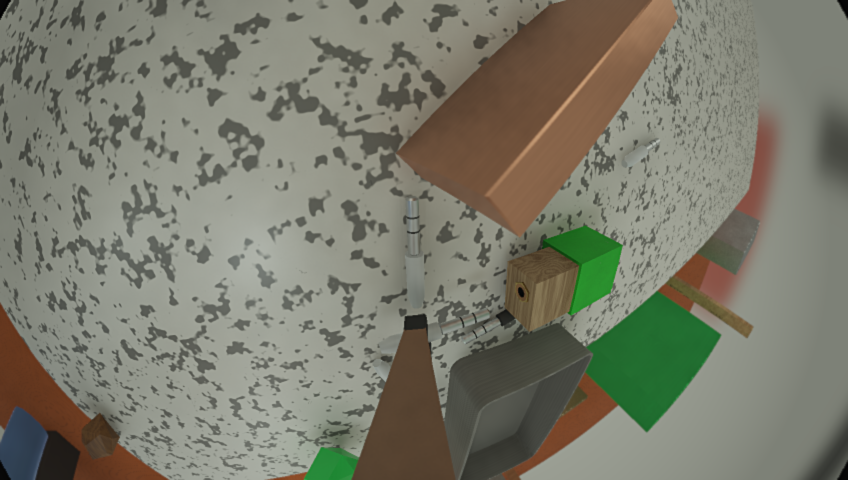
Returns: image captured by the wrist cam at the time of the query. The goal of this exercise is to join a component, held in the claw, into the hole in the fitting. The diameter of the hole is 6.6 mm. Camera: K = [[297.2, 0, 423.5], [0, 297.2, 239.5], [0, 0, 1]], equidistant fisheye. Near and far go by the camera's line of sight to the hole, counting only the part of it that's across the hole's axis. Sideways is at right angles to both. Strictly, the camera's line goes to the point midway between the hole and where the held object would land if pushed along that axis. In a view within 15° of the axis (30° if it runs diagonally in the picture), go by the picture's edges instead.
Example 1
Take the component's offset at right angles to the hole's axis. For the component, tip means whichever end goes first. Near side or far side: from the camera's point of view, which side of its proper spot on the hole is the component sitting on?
Far side
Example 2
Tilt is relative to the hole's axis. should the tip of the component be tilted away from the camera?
yes
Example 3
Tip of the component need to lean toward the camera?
No
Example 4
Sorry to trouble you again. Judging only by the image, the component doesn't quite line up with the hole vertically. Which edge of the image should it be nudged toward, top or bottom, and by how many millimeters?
Top, 4 mm
